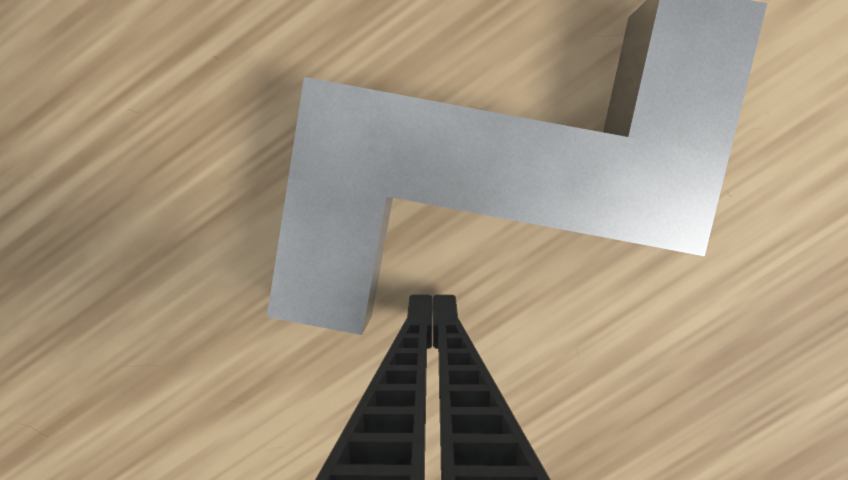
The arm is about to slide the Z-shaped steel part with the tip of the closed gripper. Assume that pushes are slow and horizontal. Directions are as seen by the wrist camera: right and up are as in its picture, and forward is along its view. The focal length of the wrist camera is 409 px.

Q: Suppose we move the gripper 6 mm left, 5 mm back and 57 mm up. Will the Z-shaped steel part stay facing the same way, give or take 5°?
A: No
